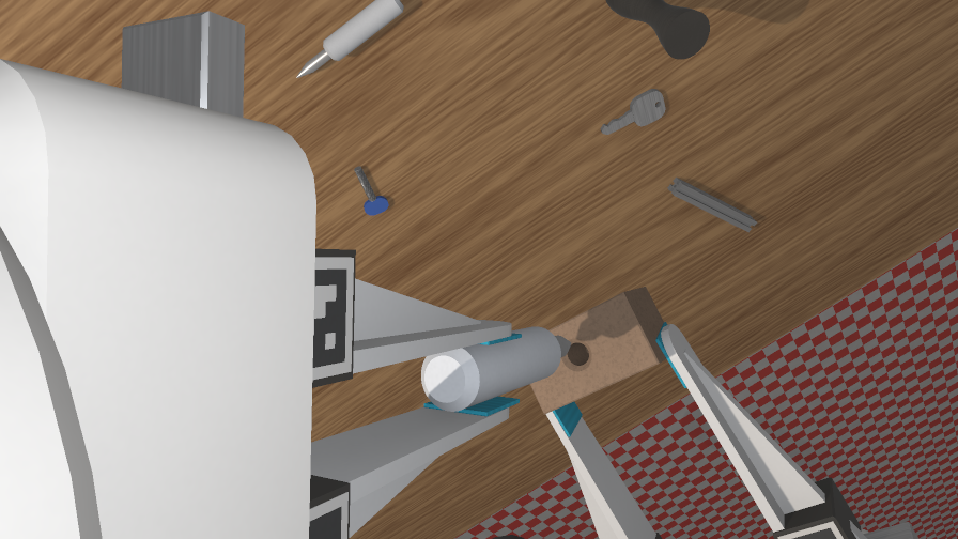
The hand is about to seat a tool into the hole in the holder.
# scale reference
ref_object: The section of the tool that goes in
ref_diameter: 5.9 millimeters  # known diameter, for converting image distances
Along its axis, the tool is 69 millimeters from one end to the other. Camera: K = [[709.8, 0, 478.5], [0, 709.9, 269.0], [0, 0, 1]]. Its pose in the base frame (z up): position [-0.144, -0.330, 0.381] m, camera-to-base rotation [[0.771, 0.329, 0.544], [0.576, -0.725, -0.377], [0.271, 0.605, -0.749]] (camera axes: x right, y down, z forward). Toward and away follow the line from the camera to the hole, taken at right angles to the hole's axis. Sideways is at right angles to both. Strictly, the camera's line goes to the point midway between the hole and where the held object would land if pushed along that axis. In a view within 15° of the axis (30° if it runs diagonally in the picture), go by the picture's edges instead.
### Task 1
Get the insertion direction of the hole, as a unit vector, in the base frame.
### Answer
[0.84, 0.00, -0.54]
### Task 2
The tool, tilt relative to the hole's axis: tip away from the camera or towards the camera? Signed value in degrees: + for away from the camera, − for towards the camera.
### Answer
3
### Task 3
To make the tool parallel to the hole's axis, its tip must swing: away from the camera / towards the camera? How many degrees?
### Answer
3 degrees towards
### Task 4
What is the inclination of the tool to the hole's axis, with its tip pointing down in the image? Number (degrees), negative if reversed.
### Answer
1
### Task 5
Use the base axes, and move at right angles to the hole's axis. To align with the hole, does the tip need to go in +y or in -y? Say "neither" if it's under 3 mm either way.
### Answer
neither
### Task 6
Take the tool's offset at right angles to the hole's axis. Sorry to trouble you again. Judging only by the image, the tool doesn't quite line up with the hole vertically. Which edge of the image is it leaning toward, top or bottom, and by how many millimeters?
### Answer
Top, 3.6 mm
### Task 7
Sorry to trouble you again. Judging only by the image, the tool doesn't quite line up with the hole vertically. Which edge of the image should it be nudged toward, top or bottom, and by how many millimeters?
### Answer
Bottom, 3.6 mm
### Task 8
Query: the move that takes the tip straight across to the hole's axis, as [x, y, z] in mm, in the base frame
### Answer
[1.6, -2.2, 2.5]
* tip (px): (569, 343)
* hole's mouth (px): (576, 354)
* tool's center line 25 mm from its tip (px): (534, 353)
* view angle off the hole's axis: 24 degrees
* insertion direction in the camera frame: [0.50, -0.05, 0.86]
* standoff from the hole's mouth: 2.8 mm
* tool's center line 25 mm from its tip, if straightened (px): (530, 357)
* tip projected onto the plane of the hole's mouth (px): (573, 341)
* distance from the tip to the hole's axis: 3.7 mm
